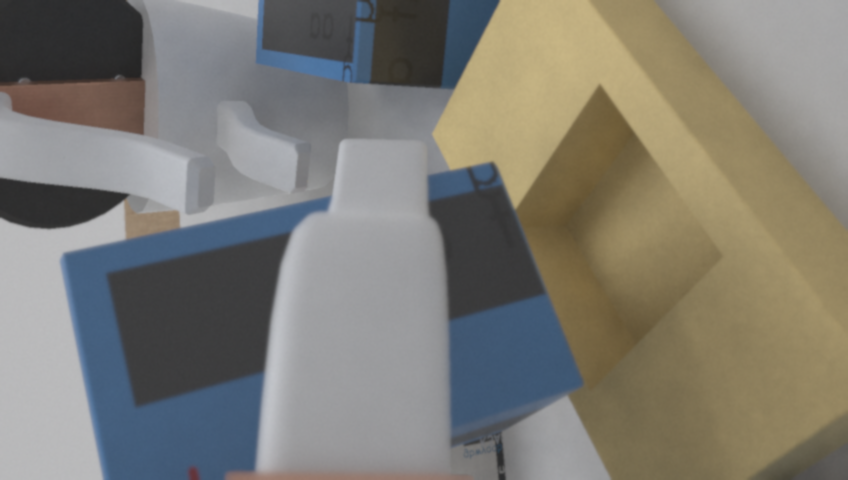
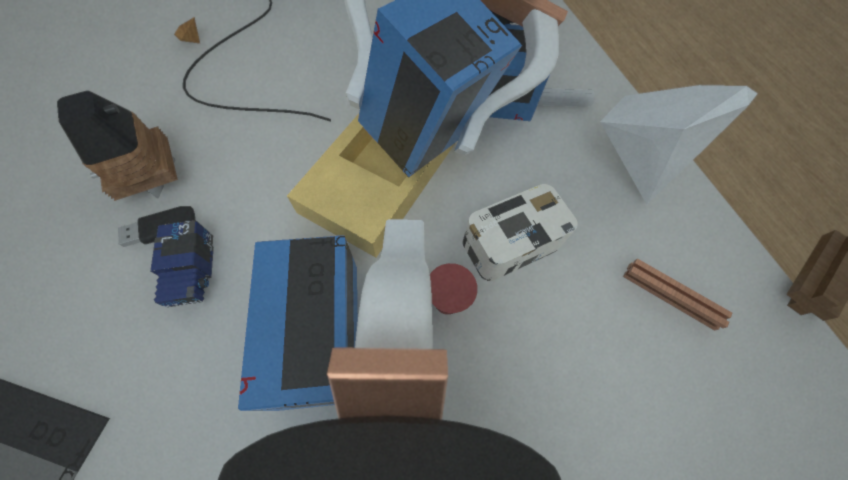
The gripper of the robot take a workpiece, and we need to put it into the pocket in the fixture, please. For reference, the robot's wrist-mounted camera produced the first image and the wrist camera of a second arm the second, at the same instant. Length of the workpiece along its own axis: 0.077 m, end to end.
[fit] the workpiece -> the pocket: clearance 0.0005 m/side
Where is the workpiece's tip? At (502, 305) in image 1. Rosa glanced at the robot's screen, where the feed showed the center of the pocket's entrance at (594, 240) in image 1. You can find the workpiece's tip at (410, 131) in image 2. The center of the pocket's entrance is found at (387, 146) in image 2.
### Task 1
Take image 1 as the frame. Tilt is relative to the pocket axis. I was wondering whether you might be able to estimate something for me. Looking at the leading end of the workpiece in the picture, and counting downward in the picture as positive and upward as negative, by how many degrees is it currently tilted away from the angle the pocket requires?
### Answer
-9°

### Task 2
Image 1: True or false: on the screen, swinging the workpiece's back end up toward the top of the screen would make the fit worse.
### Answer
False

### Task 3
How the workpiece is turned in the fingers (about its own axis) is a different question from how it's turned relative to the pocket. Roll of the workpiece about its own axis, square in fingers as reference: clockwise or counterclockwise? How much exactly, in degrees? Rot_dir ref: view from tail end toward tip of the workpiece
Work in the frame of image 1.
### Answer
29° clockwise

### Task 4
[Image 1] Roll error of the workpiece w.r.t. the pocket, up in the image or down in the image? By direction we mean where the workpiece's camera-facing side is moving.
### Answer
down

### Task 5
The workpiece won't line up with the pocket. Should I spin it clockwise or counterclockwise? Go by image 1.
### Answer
Spin it 15° counterclockwise.

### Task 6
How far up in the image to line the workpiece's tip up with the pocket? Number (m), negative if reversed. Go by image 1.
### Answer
+0.0118

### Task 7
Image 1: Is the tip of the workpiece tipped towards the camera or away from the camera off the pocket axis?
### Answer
towards

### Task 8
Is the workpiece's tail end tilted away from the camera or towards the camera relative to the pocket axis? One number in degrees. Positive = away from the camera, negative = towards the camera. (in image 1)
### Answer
+13

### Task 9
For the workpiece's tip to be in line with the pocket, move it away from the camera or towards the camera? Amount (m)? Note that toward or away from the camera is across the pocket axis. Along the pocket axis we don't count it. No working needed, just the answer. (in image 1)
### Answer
0.0091 m towards

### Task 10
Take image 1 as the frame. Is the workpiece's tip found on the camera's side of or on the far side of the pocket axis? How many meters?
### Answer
0.0091 m to the far side

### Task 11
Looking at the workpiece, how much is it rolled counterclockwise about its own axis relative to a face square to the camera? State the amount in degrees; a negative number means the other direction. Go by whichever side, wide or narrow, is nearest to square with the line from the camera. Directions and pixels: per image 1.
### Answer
+13
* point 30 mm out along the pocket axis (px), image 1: (473, 246)
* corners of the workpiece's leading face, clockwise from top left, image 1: (497, 166), (583, 381), (507, 424), (444, 250)
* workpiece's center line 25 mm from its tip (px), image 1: (387, 337)
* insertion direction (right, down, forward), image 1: [0.86, -0.04, 0.51]
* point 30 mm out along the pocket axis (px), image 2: (384, 111)
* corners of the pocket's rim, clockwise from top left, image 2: (377, 109), (435, 136), (399, 186), (338, 155)
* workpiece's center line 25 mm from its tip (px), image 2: (421, 105)
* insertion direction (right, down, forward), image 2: [-0.03, 0.42, 0.91]
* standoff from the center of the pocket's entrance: 0.0179 m
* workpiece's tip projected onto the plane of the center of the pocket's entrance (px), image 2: (410, 150)
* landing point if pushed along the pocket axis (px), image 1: (570, 298)

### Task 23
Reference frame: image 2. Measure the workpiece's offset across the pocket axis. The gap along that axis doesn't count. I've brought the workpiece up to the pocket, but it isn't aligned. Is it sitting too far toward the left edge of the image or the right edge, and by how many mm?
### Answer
The right edge, 14.2 mm

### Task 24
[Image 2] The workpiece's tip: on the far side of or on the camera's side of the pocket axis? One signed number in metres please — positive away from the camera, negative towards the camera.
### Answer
-0.0043

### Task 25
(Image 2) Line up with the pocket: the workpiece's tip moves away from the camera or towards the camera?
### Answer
away
